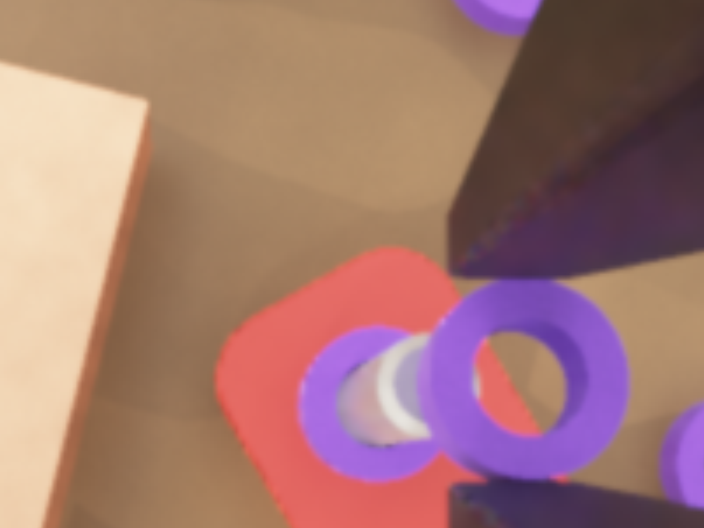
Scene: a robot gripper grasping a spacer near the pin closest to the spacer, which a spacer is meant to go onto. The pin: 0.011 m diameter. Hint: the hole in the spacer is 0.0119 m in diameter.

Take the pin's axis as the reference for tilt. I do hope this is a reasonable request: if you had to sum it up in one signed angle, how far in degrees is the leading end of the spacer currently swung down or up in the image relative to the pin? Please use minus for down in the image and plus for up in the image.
-5°
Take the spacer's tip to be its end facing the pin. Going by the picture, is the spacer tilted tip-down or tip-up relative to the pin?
tip-down
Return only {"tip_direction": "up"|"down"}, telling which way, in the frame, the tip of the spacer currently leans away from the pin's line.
{"tip_direction": "down"}
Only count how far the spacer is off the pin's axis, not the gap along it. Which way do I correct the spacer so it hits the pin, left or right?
left
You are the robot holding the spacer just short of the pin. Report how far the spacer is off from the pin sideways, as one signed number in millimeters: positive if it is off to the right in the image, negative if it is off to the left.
+8.3 mm
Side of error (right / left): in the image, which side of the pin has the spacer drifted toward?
Right
